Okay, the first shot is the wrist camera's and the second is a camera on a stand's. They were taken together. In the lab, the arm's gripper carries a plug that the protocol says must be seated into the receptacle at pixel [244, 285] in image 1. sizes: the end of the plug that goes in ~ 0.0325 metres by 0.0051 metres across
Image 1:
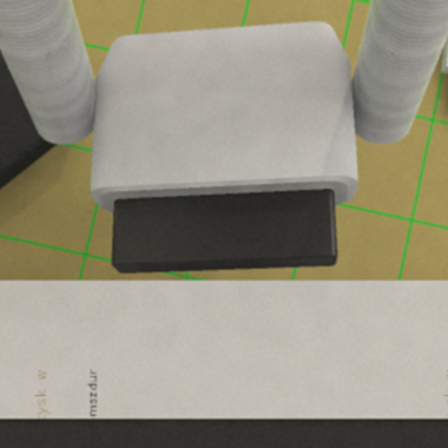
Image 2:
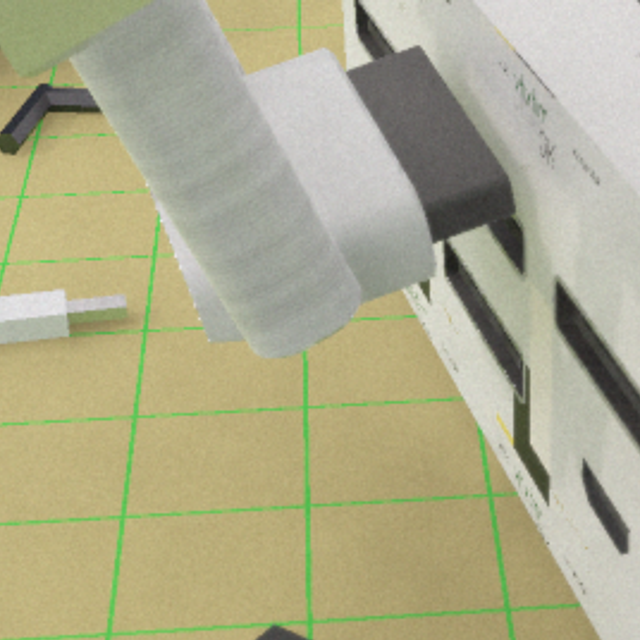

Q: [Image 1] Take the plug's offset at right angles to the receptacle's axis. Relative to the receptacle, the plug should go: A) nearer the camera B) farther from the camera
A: B
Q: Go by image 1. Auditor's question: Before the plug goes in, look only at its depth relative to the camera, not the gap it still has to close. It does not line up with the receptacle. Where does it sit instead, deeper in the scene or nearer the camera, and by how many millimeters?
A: Nearer the camera, 10.3 mm
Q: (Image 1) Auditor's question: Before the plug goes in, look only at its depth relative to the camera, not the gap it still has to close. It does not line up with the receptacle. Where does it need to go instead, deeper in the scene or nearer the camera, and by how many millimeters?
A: Deeper in the scene, 10.3 mm
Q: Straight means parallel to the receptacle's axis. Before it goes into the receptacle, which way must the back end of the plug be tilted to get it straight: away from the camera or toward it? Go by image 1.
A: The back end must be tilted 12° toward the camera.
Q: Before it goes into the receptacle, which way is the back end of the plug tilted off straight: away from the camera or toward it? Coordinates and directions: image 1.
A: The back end is tilted 12° away from the camera.
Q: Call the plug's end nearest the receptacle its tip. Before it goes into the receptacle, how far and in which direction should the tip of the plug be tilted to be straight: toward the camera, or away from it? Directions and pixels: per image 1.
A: 12° away from the camera
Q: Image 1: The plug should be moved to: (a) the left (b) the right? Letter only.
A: b
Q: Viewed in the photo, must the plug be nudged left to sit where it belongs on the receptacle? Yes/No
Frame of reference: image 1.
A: No
